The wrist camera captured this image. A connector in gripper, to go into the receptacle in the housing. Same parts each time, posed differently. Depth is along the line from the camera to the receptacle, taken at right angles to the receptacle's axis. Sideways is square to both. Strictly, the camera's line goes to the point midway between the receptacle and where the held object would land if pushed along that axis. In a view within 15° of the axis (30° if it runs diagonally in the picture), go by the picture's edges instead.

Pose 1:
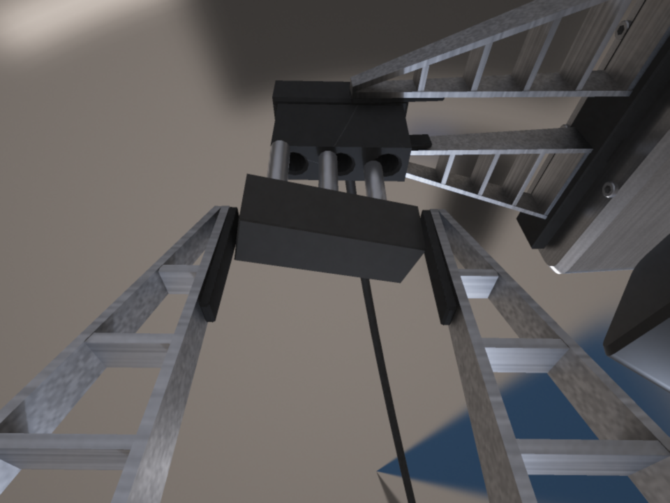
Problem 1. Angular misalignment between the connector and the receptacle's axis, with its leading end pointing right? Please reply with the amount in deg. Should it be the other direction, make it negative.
-1
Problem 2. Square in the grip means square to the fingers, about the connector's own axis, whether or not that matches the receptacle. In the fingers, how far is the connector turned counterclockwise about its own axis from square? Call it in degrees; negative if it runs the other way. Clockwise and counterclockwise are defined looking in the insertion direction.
-15
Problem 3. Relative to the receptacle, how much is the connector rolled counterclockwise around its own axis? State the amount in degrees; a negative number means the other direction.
-15
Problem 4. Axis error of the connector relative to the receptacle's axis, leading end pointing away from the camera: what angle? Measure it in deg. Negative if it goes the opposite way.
-1
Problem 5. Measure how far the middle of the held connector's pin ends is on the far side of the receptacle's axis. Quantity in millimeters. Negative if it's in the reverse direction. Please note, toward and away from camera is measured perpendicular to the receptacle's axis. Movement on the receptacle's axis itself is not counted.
-2.3
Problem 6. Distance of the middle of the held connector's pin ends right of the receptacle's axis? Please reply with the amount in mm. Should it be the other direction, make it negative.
-3.2
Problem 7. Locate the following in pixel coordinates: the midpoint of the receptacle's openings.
(340, 164)
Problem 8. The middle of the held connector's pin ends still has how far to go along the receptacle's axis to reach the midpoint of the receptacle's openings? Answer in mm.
0.5 mm

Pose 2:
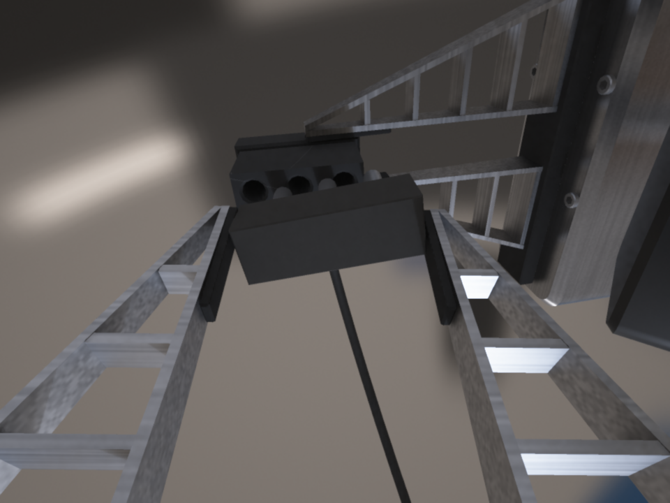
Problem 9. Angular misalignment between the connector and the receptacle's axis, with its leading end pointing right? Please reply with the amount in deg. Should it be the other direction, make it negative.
+2
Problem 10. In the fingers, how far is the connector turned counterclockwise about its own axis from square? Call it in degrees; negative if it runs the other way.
+12
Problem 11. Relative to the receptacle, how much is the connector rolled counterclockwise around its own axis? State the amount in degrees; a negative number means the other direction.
+7
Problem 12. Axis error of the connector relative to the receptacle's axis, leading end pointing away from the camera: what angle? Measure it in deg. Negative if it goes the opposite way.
+2
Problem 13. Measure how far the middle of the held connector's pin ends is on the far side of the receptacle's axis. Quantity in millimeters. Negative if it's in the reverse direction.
-0.2
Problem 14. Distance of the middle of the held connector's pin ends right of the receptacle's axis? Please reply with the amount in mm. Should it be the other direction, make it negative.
+7.5
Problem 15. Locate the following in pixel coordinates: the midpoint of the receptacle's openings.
(299, 187)
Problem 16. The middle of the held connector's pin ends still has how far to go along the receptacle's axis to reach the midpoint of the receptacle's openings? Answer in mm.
0.6 mm

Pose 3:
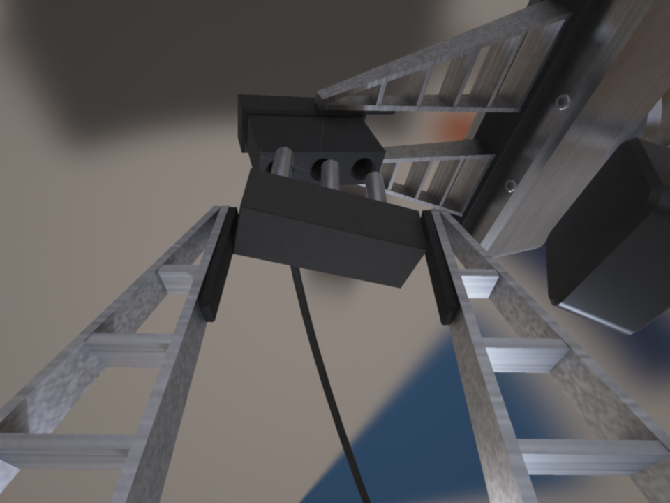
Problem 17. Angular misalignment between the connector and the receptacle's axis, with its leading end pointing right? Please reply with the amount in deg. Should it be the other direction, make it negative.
+15
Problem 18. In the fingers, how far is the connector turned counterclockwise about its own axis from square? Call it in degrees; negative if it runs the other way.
-16
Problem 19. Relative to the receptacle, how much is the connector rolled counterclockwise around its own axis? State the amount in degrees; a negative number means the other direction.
-7
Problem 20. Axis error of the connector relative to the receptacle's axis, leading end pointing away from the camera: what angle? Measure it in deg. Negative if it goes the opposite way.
+9
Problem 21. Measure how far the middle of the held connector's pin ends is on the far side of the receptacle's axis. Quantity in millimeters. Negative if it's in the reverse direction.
-3.0
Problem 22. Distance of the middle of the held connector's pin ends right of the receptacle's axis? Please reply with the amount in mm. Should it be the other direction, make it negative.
+1.9
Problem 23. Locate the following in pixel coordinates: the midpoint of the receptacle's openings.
(323, 169)
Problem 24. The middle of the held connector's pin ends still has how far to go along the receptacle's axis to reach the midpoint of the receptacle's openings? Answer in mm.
4.5 mm

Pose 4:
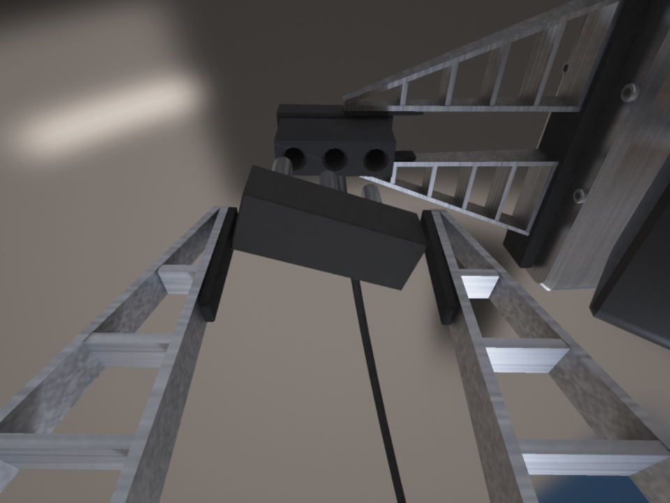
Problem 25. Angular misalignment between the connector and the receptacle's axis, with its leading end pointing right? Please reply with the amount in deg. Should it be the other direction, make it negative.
-2
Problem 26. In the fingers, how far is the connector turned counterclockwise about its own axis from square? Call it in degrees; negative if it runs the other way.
-18
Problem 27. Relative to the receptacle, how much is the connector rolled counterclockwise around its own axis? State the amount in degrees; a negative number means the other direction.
-18
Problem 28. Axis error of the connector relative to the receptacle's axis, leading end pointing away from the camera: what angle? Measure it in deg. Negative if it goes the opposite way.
+1
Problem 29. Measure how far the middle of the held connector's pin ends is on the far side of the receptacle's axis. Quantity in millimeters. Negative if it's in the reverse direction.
-0.6
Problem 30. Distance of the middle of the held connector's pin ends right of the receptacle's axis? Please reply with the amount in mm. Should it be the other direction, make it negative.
-1.9
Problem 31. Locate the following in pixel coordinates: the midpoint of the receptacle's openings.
(334, 159)
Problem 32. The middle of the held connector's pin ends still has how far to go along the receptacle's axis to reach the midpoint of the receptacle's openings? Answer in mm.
13.9 mm
